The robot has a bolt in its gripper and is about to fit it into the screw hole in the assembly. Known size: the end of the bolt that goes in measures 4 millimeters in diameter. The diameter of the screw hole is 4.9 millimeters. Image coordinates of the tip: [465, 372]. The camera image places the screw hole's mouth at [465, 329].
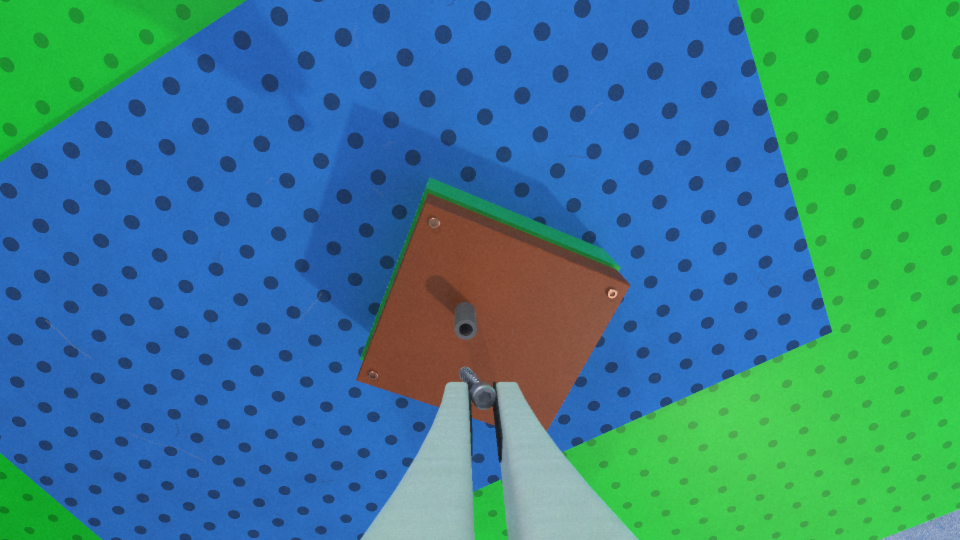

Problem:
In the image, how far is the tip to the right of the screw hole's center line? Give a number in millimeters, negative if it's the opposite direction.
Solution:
-1

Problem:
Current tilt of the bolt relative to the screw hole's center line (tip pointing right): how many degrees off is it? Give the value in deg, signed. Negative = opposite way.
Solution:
-12

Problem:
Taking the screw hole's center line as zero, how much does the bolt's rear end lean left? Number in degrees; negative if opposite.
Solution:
-12

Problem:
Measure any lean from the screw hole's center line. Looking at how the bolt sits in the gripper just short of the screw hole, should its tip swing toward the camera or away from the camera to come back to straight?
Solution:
Its tip should swing 17° toward the camera.

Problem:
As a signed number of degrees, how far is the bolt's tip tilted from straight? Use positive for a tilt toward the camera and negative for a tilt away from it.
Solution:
-17°
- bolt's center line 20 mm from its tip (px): [481, 393]
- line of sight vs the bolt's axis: 20 degrees
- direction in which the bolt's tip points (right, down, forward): [-0.24, -0.06, 0.97]
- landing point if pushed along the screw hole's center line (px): [463, 329]
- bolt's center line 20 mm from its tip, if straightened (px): [466, 416]
